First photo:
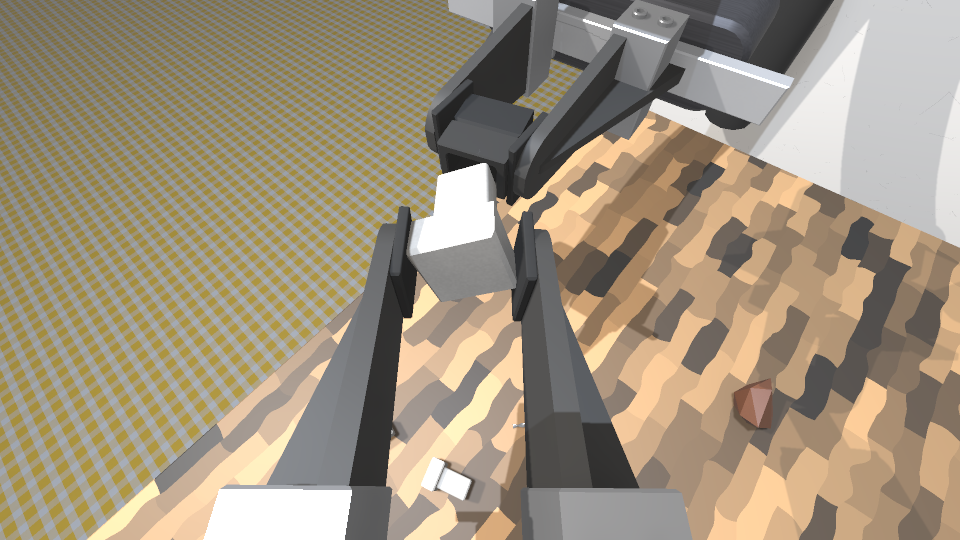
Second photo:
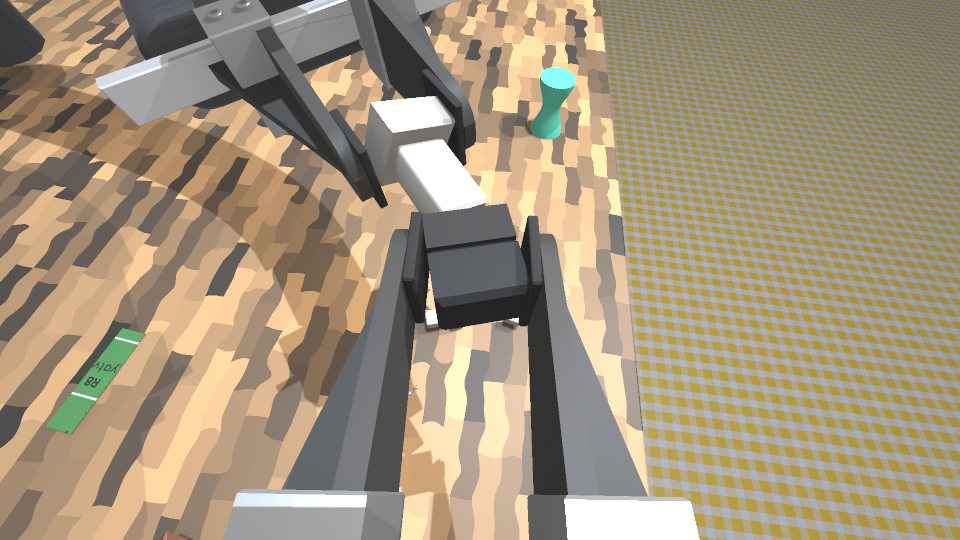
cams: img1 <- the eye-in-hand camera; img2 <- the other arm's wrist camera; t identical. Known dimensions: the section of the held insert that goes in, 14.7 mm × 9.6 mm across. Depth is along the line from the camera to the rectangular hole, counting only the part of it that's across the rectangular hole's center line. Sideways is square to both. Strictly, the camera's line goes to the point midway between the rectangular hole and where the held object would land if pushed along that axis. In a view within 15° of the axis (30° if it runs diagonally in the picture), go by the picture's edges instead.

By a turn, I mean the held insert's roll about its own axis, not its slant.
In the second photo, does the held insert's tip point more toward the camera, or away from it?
Toward
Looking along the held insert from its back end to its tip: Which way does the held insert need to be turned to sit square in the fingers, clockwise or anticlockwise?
Clockwise
